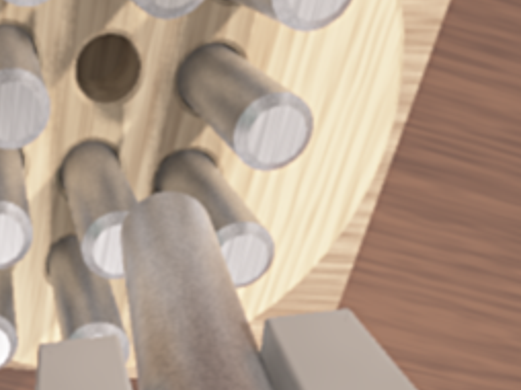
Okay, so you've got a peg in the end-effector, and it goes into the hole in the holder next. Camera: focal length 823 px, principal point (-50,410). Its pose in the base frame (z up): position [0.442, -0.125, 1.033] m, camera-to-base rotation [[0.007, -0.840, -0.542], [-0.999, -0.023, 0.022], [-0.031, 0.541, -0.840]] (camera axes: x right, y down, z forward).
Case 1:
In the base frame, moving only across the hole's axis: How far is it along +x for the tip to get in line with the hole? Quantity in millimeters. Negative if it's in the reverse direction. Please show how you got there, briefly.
Move right ≈ -0.1 mm, along [0.01, -1.00, 0.00]
Move down in the image ≈ -10.6 mm, along [-1.00, -0.01, 0.00]
x: -0.1 × 0.01 + -10.6 × -1.0 = 10.6 mm
Final answer: +10.6
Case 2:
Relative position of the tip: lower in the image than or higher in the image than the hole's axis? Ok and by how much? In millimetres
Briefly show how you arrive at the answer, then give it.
Tip at (163,230), hole at (108,69)
Gap along the axis ≈ 76.2 mm
Pushed straight in, it lands at (104,116)
Its miss has a component of 47.2 px down in the image
Scale that way ≈ 4.45 px/mm
Offset = 47.2 / 4.45 = 10.6 mm
Final answer: 10.6 mm lower
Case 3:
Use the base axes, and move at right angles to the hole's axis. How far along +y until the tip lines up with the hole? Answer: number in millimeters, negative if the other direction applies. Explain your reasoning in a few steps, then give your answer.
Move right ≈ -0.1 mm, along [0.01, -1.00, 0.00]
Move down in the image ≈ -10.6 mm, along [-1.00, -0.01, 0.00]
y: -0.1 × -1.0 + -10.6 × -0.01 = 0.2 mm
Final answer: +0.2
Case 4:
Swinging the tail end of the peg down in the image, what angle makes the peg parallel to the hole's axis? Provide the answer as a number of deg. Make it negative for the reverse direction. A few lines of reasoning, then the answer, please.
Tip at (163,230)
30 mm back along its center line: (184,315)
If it were straight, that would be at (206,312)
The difference has a component of 4.4 px down in the image
At about 6.95 px/mm, that's 4.4 / 6.95 = 0.6 mm
Its tail end leans asin(0.6 / 30) = 1° that way, so its tip points up in the image
Final answer: -1
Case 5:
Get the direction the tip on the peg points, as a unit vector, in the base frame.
[0.02, -0.09, -1.00]
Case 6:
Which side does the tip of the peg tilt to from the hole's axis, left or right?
Right
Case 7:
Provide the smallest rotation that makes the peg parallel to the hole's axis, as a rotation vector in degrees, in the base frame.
[5, 1, 0]
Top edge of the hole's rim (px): (112,33)
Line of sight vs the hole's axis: 13°
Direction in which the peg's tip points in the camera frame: [0.12, -0.56, 0.82]
